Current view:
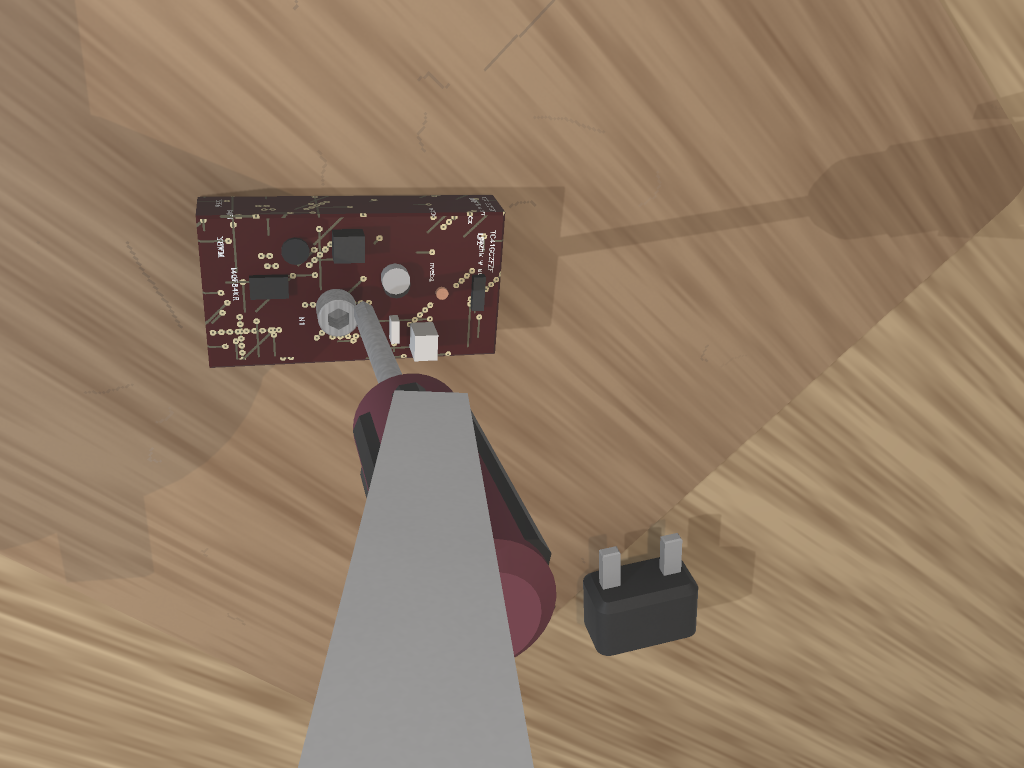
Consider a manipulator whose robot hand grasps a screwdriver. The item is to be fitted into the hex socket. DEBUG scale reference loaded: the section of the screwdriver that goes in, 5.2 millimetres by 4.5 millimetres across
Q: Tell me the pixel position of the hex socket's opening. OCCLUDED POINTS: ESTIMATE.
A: (338, 319)

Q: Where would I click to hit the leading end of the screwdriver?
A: (362, 310)

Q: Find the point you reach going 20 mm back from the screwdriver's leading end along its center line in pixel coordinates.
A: (373, 337)

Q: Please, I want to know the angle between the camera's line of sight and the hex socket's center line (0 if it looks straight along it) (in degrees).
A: 26

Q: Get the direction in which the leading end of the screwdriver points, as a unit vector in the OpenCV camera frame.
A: [-0.26, -0.38, 0.89]

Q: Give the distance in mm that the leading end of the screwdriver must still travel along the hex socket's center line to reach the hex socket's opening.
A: 3.1 mm

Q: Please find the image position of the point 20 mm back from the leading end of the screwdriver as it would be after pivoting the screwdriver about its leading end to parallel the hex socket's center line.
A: (372, 346)

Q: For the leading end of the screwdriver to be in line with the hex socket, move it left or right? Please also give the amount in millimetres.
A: 6.3 mm left

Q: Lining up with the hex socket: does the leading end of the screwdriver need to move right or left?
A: left

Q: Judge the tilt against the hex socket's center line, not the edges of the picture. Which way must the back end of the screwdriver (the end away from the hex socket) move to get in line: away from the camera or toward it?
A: Away from the camera

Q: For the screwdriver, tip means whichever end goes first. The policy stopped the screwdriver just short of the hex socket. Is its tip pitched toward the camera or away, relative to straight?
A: Its tip is pitched away from the camera.

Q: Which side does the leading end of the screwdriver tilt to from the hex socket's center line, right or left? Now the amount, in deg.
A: 2 deg left

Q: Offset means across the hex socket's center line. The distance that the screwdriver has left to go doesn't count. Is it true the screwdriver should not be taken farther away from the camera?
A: No

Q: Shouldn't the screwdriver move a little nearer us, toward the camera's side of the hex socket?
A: No
